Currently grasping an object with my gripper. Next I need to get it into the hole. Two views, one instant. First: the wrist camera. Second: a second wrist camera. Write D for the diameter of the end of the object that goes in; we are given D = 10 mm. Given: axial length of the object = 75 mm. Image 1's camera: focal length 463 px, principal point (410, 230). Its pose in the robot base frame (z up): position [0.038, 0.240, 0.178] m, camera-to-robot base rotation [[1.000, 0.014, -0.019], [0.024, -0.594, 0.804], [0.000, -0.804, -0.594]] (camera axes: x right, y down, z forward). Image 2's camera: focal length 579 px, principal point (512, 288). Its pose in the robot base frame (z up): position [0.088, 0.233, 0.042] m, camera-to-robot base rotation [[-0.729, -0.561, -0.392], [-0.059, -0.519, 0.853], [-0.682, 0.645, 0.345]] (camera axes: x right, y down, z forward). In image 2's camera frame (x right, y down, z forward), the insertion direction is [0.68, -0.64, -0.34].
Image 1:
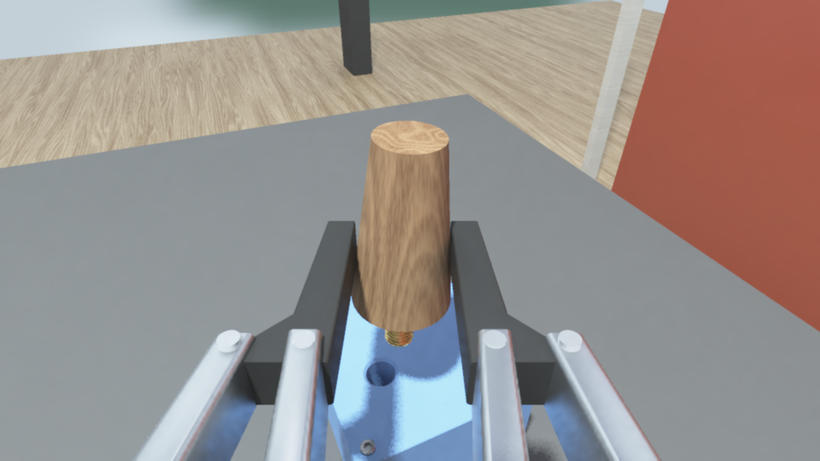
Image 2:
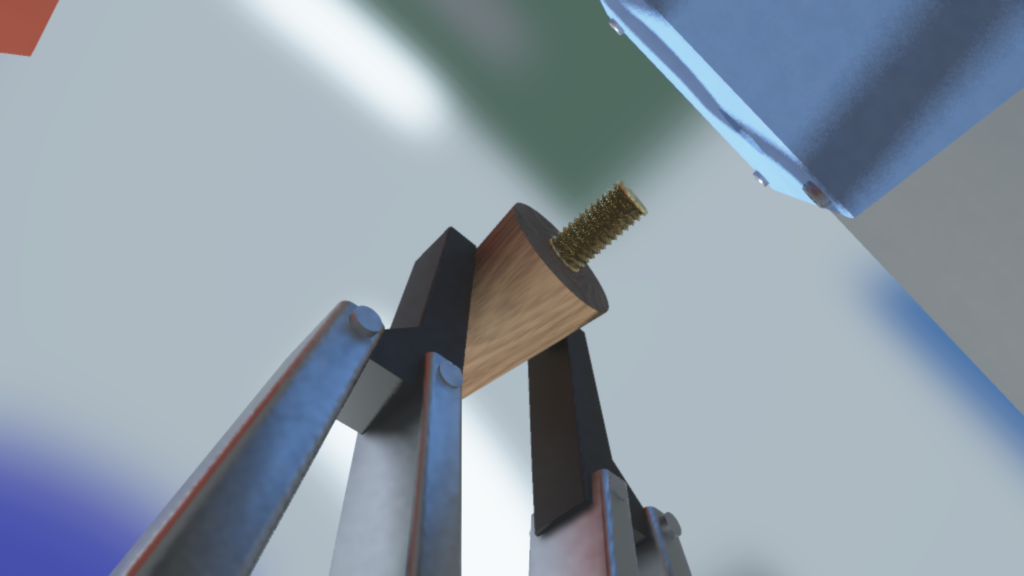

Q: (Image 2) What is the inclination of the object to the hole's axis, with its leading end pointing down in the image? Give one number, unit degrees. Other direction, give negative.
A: 3
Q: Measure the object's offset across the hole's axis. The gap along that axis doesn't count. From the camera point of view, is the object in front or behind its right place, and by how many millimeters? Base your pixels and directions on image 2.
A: In front, 6.2 mm
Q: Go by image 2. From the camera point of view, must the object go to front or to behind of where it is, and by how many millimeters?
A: To behind, 6.2 mm
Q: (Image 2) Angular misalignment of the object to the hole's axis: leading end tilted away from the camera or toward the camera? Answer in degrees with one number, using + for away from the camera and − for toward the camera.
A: 1
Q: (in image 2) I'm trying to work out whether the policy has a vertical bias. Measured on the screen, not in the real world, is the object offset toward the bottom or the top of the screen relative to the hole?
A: Top
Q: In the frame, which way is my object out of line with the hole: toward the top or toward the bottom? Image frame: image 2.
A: top
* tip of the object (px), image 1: (398, 336)
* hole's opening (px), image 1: (380, 371)
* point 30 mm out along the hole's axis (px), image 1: (377, 317)
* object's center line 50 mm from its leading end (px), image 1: (405, 217)
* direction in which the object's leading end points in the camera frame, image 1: [-0.05, 0.80, 0.59]
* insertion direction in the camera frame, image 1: [0.00, 0.80, 0.59]
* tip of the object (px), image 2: (634, 195)
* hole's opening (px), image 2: (740, 131)
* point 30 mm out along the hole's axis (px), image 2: (632, 229)
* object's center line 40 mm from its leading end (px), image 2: (500, 308)
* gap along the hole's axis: 24.1 mm
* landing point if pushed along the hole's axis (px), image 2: (725, 111)
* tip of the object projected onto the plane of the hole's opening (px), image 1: (399, 379)
